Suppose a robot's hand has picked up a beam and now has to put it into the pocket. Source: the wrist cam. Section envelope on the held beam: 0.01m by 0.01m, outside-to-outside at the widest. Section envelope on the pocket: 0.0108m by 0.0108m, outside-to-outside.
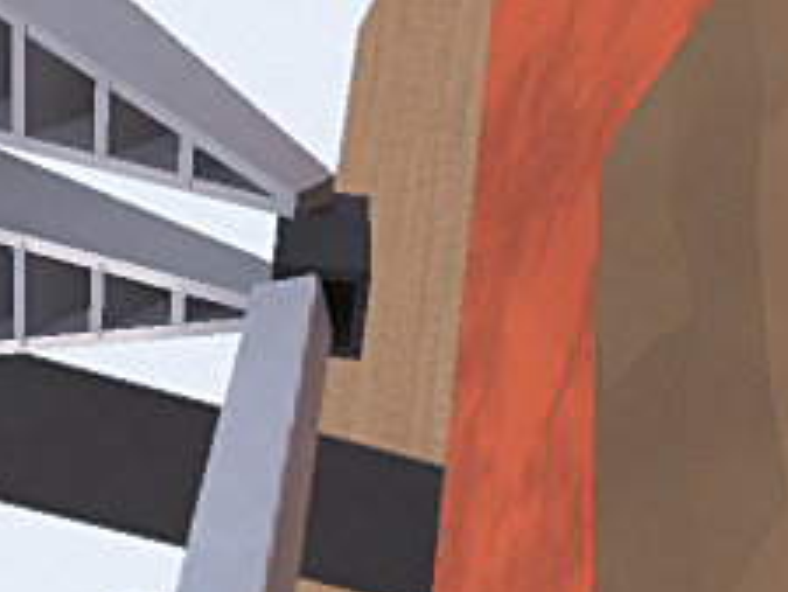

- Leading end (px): (292,311)
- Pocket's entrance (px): (317,312)
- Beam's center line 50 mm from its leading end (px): (259,482)
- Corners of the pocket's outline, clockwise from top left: (284,275), (357,282), (349,349), (277,342)
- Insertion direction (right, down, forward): [0.04, -0.52, 0.85]
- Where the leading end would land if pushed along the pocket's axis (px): (293,303)
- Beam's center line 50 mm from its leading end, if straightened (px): (280,485)

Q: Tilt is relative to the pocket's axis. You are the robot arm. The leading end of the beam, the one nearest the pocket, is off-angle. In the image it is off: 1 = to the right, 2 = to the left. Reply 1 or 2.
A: 1

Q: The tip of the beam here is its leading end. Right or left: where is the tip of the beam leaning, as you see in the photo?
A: right

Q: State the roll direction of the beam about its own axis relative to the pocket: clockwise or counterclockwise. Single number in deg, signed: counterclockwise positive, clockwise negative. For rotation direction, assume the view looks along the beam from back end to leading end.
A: 18
